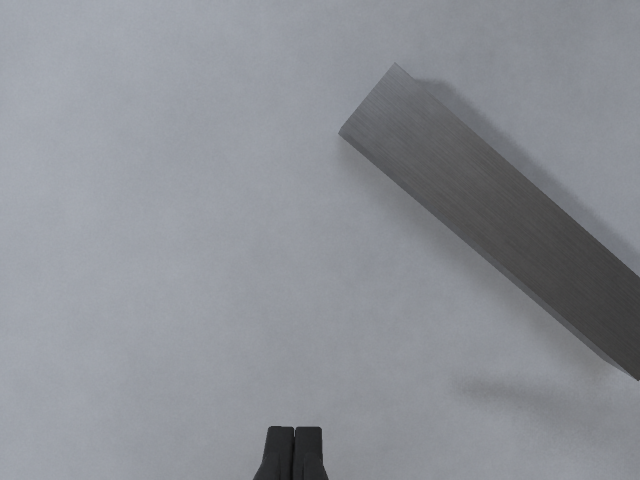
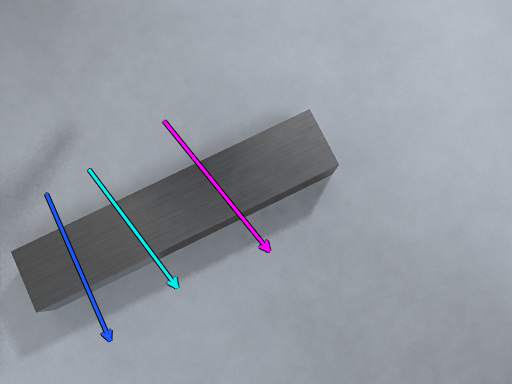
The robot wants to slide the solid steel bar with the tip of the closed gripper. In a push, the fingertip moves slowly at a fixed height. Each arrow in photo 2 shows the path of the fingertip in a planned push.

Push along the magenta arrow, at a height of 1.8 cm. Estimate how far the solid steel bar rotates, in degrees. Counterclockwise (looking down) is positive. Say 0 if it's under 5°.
-38
